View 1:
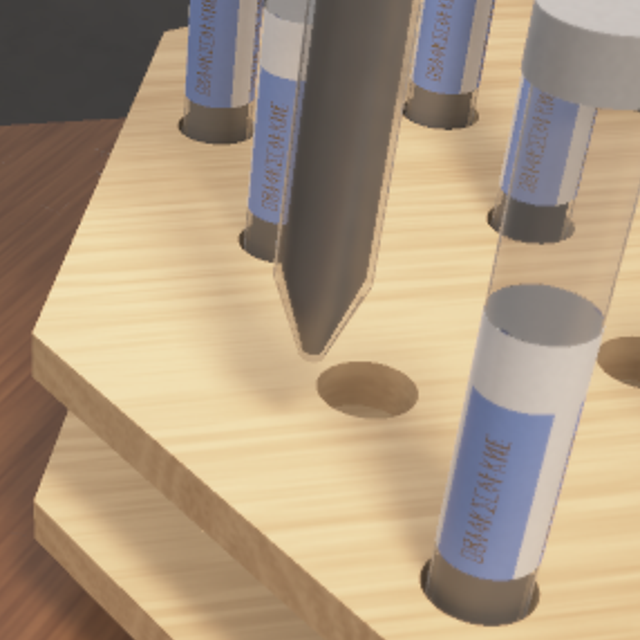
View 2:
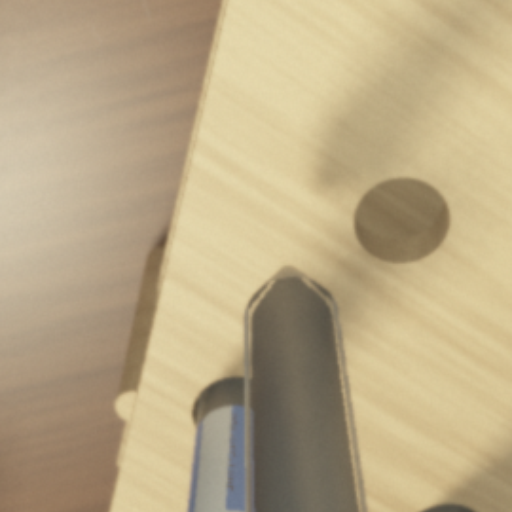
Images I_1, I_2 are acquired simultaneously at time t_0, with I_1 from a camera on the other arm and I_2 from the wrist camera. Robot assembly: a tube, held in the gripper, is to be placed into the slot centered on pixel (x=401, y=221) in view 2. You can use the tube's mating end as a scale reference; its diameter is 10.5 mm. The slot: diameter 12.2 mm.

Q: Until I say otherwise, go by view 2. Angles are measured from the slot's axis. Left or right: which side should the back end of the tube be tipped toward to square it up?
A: Left
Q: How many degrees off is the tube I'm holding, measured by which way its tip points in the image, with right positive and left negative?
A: -2°
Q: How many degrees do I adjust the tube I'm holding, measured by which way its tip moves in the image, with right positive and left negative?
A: 2°
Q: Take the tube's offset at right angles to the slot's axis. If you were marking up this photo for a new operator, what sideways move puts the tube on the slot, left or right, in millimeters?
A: Right, 14.3 mm
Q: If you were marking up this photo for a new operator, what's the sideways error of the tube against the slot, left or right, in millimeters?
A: Left, 14.3 mm
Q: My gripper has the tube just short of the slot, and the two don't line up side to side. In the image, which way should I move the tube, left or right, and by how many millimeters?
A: Right, 14.3 mm
